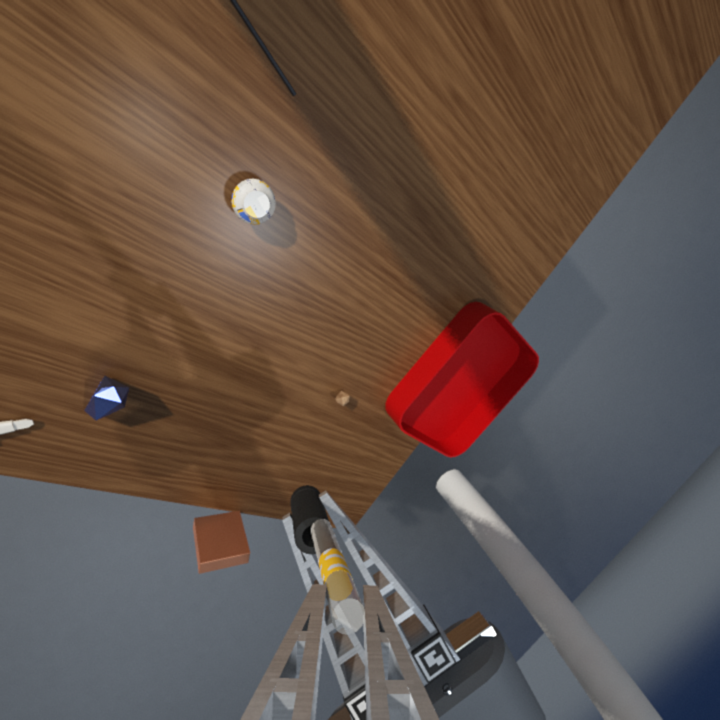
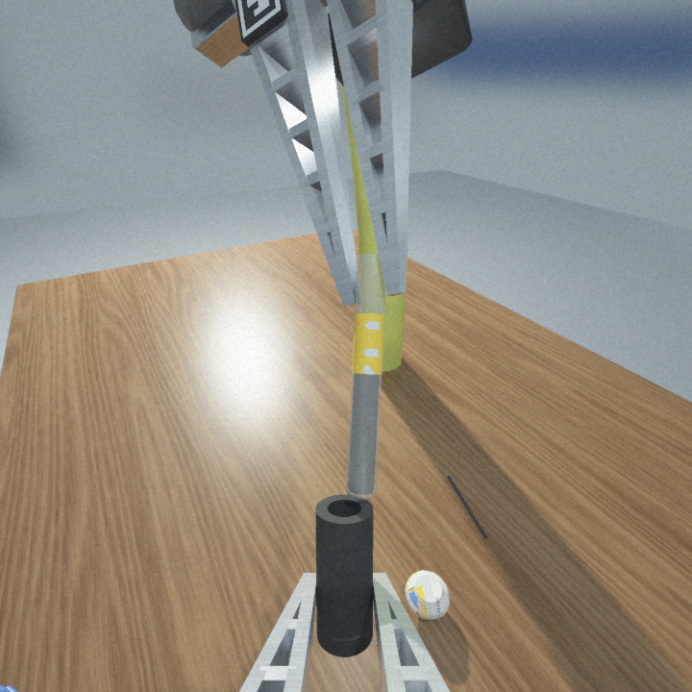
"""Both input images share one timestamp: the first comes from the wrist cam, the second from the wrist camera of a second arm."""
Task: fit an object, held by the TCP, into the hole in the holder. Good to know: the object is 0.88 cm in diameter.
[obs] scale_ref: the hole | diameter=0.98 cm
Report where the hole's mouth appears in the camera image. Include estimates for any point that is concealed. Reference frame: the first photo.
x=313, y=535
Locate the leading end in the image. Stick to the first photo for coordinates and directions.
x=321, y=528
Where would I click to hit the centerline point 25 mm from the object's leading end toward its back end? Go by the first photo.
x=328, y=551
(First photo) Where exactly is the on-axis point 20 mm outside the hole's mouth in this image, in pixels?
x=318, y=561
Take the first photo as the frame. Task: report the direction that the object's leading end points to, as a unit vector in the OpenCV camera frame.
[-0.19, 0.09, 0.98]
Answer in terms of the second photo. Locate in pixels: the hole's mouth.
x=344, y=508
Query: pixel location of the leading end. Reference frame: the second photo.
x=360, y=493
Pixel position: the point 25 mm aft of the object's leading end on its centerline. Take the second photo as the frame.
x=365, y=406
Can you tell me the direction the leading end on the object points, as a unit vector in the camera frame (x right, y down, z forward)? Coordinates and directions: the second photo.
[-0.05, 1.00, -0.06]
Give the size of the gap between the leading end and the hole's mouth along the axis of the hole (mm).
3
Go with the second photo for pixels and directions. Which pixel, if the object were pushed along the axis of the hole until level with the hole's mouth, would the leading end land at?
x=360, y=503
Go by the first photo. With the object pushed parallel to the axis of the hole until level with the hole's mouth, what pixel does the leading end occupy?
x=320, y=525
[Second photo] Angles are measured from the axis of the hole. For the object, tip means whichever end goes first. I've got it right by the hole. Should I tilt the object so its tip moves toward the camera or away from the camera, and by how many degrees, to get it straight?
Tip away from the camera, 8°
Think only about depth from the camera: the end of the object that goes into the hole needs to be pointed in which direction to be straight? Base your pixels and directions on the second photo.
Away from the camera
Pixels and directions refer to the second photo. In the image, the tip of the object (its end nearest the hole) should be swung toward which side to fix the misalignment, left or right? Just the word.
right
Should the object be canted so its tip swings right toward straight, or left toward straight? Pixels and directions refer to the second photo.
Right
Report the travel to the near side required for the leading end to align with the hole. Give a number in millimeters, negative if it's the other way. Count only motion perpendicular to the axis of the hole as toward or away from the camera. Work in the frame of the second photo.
2
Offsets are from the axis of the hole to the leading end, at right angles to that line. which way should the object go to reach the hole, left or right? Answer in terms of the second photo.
left
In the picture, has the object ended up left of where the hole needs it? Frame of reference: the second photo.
No
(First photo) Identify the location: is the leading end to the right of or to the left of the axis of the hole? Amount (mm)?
4 mm right
